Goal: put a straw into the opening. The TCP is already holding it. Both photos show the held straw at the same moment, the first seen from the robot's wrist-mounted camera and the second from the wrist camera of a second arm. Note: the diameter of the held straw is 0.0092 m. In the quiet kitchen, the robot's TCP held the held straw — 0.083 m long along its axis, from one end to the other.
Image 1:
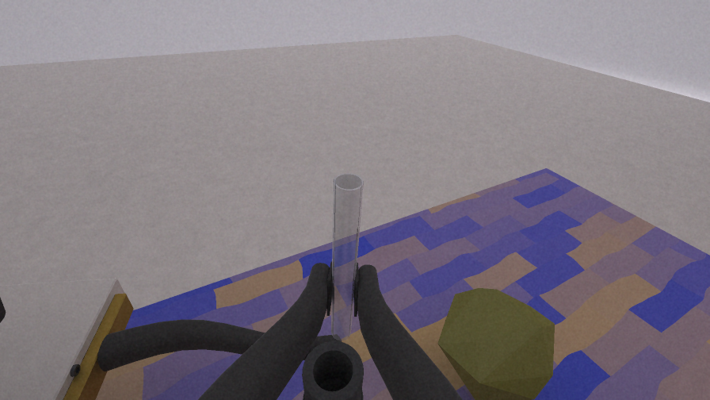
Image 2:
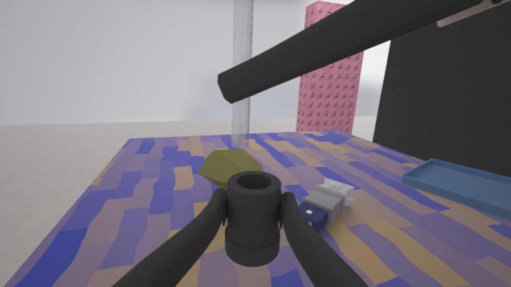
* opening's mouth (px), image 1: [333, 369]
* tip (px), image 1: [341, 331]
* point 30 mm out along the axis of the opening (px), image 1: [332, 335]
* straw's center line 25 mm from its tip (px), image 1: [342, 298]
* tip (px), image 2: [240, 145]
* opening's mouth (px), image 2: [254, 181]
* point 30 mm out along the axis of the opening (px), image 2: [255, 127]
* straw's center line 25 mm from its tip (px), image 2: [241, 99]
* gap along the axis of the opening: 18.2 mm
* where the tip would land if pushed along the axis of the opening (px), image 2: [239, 176]
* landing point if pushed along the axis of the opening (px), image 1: [340, 351]

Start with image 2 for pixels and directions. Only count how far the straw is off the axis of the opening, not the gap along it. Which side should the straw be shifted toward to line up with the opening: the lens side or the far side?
the lens side

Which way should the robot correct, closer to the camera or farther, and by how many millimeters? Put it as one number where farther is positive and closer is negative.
-5.3 mm

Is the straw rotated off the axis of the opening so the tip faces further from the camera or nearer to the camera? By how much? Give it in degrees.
1° nearer

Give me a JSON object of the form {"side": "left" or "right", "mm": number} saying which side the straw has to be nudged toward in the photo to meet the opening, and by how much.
{"side": "right", "mm": 8.0}

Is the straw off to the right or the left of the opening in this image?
The left
